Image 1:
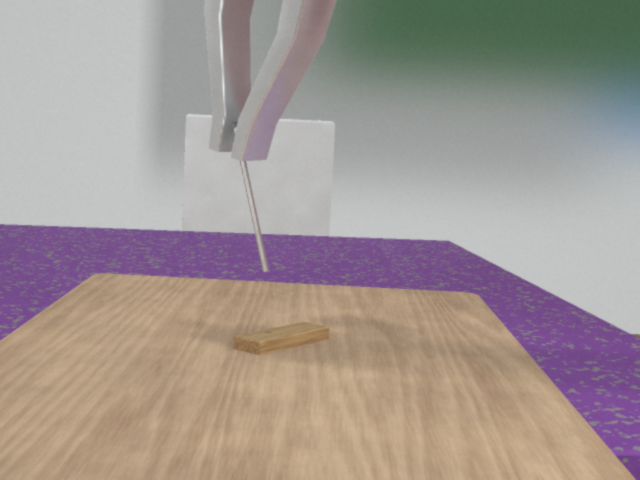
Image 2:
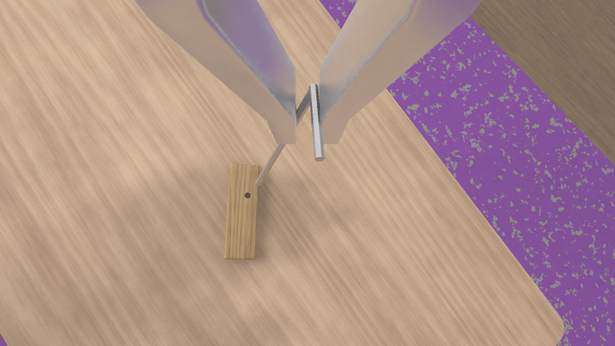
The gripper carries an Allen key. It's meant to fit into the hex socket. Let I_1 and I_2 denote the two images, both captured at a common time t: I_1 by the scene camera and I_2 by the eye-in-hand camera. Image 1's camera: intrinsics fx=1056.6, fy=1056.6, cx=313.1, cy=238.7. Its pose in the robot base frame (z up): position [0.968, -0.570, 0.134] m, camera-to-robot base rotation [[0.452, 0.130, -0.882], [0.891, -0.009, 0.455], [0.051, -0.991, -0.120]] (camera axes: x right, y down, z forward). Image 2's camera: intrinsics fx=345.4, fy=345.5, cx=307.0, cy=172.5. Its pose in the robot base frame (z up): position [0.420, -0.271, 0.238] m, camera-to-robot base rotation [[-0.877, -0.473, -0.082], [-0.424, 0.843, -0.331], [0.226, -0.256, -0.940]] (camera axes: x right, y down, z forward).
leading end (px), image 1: (266, 271)
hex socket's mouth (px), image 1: (268, 332)
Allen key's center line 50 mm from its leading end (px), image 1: (248, 186)
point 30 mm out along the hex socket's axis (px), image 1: (270, 280)
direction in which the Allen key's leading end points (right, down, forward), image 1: [0.19, 0.96, 0.19]
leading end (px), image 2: (258, 183)
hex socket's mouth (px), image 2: (247, 195)
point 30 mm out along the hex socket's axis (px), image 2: (251, 185)
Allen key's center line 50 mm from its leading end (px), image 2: (284, 138)
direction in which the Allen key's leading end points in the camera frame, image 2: [-0.36, 0.44, 0.82]
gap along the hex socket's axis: 35.0 mm
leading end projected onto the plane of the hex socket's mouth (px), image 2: (253, 195)
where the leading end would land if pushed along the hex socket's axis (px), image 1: (263, 331)
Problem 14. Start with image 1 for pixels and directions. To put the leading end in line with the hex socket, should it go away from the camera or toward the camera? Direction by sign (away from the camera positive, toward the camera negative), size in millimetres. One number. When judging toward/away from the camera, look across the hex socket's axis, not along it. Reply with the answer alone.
-2.2
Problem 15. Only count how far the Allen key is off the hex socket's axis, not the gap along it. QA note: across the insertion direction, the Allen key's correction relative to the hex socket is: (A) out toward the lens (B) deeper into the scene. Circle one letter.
A
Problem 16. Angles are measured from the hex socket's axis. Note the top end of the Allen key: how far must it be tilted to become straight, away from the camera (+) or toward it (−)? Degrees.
4°
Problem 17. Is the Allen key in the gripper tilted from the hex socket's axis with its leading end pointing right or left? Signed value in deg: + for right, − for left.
14
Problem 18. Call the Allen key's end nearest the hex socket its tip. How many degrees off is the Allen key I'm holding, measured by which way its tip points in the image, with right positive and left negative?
14°
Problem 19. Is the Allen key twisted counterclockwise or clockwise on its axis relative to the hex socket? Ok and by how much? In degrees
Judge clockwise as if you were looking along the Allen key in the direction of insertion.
Unclear from this view: somewhere between 11° clockwise and 34° counterclockwise. I'd look again from closer, or from another side.
